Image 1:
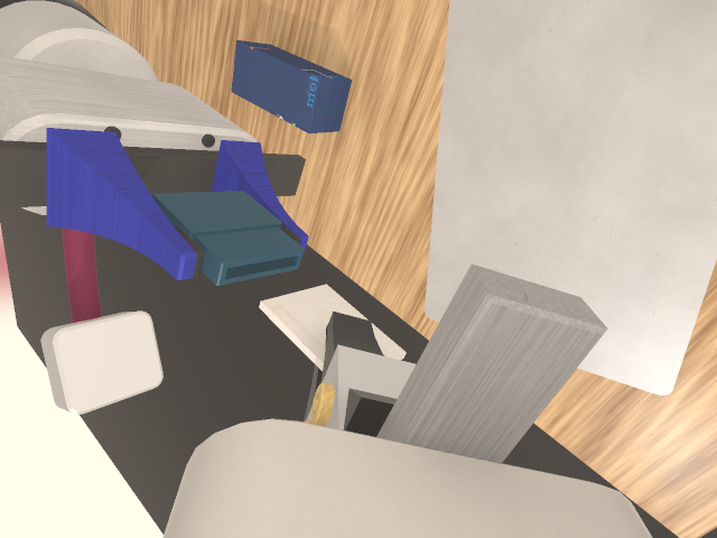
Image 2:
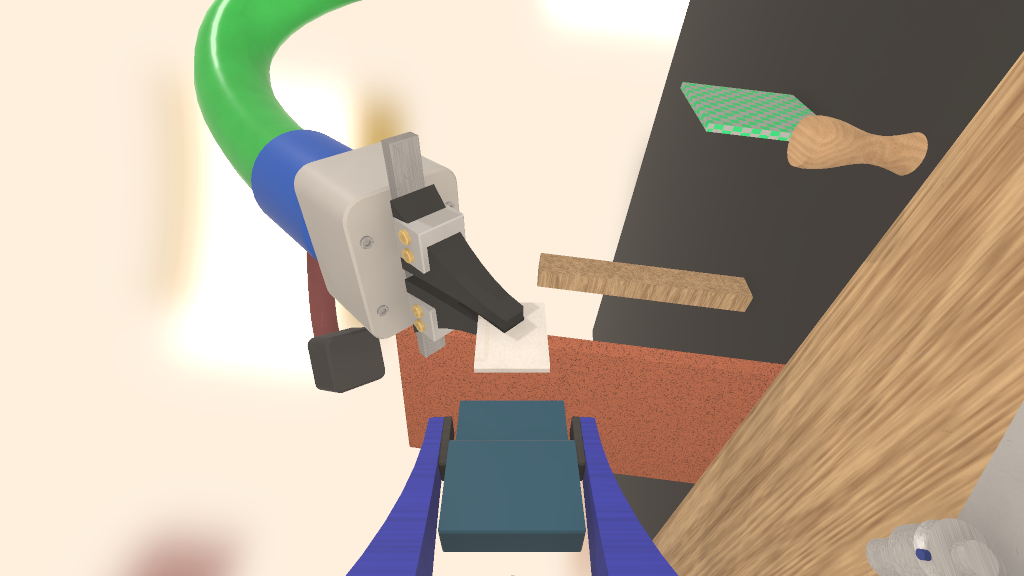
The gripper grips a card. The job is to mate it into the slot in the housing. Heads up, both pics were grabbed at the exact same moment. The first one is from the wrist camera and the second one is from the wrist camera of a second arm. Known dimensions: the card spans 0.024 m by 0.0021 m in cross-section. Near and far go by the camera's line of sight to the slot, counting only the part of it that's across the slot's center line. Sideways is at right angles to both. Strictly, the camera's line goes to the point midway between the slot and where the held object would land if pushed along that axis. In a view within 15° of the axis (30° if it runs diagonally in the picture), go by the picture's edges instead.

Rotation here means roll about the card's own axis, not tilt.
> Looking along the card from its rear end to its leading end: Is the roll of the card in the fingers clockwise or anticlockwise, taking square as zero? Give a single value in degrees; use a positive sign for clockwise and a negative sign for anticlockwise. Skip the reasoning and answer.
0
